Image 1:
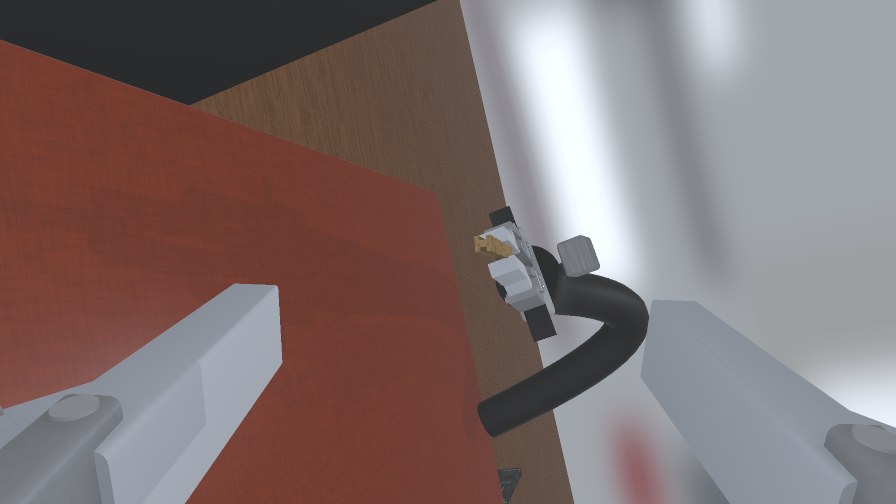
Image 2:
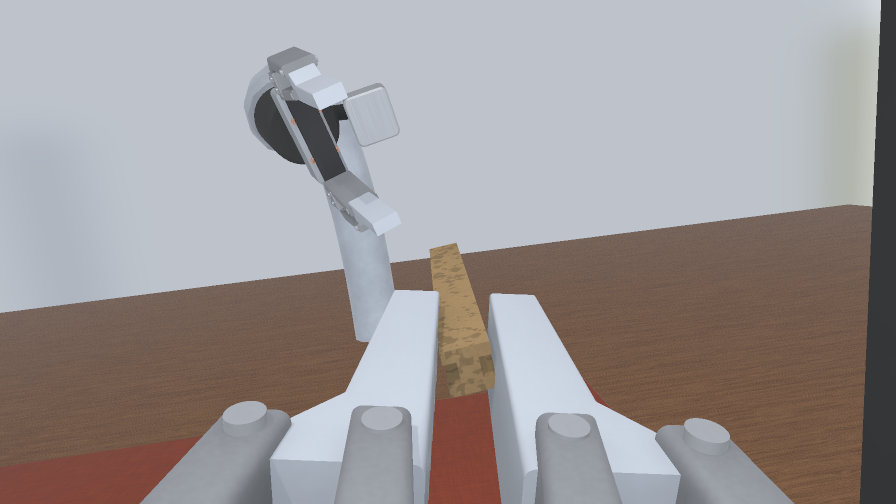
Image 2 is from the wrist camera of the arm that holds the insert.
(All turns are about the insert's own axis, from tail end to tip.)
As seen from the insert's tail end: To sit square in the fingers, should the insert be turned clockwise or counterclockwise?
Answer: Clockwise

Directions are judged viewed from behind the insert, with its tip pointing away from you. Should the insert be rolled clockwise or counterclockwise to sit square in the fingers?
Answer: Clockwise

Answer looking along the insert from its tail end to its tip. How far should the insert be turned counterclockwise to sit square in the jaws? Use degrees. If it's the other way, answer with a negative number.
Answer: -15
